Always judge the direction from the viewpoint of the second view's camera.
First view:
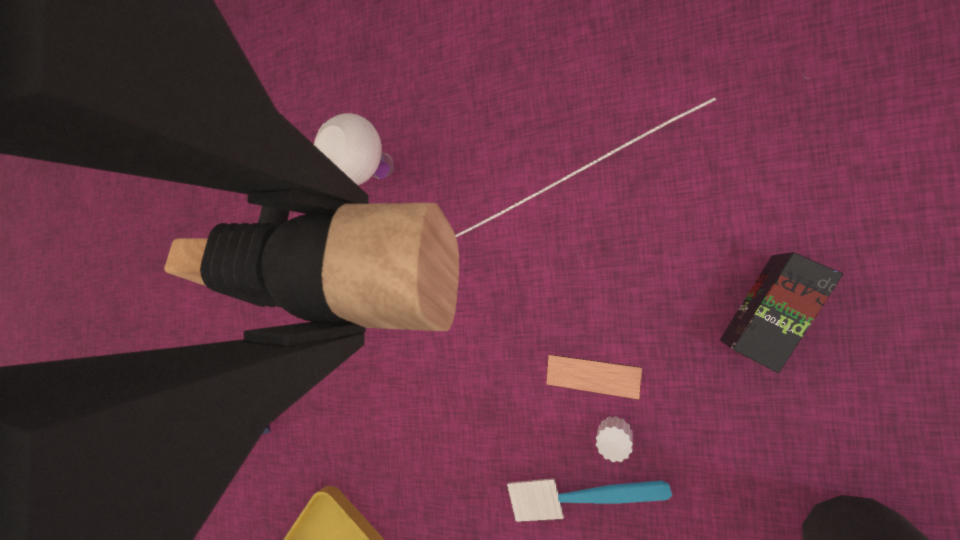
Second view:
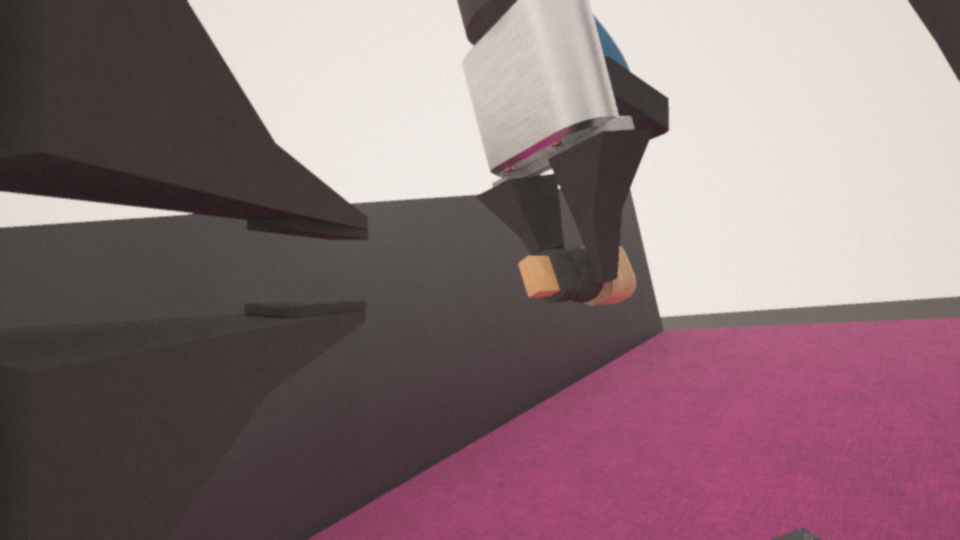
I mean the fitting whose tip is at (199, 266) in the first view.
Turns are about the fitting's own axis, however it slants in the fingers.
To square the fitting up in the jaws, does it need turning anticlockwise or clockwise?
clockwise
